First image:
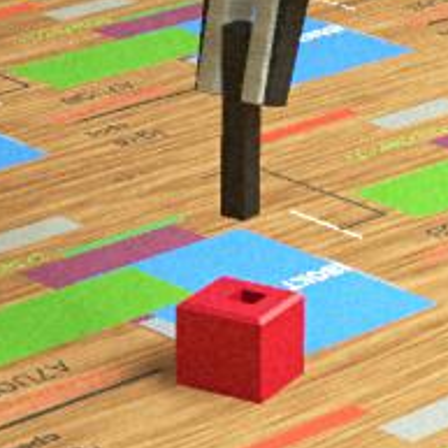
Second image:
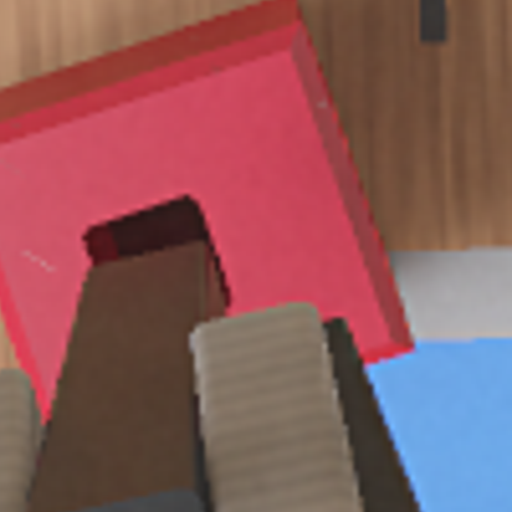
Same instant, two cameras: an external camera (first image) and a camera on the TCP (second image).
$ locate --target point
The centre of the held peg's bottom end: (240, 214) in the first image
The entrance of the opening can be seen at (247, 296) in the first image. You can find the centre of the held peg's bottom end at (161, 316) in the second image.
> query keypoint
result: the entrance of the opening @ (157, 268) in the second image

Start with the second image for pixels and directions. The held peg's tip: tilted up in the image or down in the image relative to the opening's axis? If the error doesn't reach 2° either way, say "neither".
neither
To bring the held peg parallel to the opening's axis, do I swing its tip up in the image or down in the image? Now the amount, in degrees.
1° down
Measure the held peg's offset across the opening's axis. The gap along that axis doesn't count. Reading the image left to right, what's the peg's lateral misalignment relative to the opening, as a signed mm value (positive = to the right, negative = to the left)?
+1 mm
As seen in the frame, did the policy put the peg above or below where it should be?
Above
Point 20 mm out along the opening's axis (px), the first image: (247, 225)
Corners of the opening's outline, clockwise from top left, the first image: (225, 298), (241, 288), (269, 294), (253, 304)
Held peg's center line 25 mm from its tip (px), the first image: (241, 122)
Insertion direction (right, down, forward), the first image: [-0.02, 0.90, 0.43]
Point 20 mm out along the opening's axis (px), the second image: (148, 333)
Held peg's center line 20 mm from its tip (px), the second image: (150, 403)
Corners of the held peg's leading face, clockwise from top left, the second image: (81, 269), (208, 239), (240, 364), (114, 393)
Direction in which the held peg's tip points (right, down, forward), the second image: [0.12, -0.06, 0.99]
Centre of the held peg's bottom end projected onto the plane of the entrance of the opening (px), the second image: (170, 244)
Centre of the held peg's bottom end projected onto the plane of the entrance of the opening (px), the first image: (240, 297)
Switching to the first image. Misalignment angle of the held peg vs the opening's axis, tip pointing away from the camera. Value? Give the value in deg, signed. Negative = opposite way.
0
